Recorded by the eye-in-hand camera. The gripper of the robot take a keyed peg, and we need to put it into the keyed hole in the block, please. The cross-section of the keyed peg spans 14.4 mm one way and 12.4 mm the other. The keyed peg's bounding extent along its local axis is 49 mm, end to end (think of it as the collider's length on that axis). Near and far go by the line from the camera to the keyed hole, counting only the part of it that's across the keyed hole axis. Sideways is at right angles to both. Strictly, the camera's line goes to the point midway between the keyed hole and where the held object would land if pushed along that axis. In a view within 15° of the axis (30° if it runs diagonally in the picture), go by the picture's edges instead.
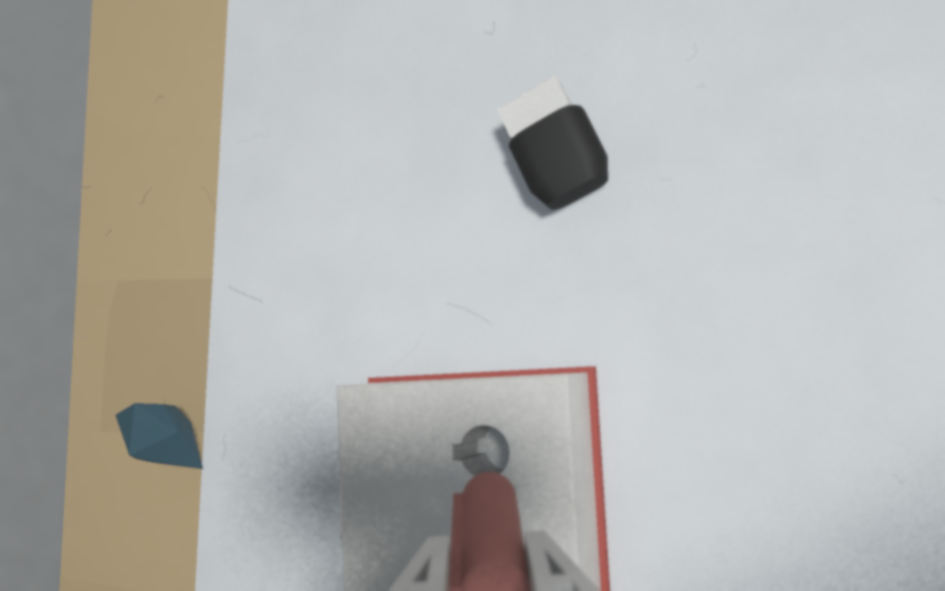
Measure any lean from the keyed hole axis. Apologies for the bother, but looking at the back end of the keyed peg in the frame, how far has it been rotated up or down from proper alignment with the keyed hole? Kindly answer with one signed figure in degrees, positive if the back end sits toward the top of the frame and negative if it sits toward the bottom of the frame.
-18°

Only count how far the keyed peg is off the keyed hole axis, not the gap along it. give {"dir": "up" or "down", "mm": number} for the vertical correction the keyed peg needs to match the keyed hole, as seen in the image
{"dir": "up", "mm": 10}

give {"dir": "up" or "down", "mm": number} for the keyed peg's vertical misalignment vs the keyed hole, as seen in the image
{"dir": "down", "mm": 10}

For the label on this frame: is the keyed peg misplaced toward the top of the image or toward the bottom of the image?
Bottom

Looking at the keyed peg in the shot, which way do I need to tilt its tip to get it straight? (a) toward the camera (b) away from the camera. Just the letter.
a

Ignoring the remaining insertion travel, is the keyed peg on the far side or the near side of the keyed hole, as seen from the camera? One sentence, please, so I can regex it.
It is on the near side.

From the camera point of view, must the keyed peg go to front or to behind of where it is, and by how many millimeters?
To behind, 3 mm

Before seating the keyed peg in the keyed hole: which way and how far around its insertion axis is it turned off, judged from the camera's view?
clockwise 2°
